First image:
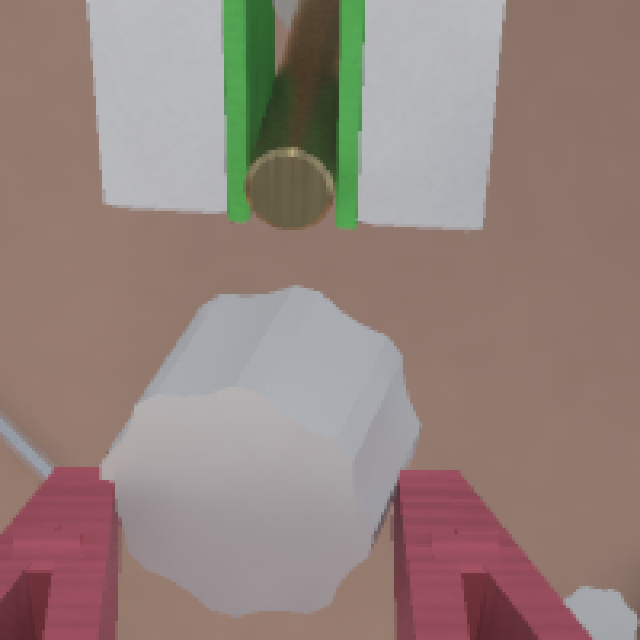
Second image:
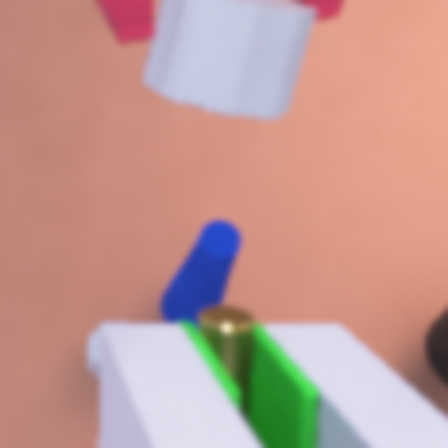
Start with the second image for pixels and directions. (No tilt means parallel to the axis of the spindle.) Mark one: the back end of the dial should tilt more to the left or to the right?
left
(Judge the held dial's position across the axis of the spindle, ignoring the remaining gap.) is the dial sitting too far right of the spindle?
no
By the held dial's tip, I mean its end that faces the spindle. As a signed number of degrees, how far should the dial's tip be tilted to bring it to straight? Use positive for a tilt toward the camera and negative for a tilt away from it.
-2.8°
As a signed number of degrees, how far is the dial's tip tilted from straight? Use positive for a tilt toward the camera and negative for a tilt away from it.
+2.8°
